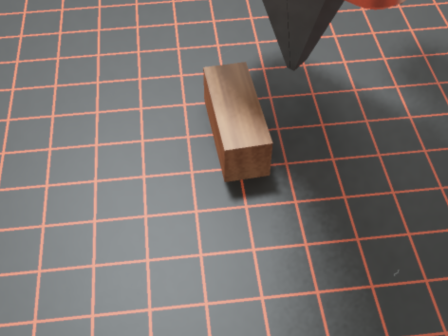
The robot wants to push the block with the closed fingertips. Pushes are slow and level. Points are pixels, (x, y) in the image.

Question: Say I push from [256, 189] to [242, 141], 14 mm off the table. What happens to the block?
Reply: It slides along with almost no turn.
